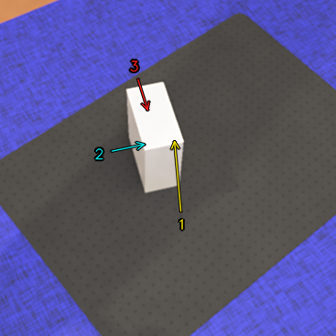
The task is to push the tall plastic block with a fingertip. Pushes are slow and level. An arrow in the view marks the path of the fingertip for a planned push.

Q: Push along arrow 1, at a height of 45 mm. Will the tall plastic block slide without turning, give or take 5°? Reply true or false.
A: false
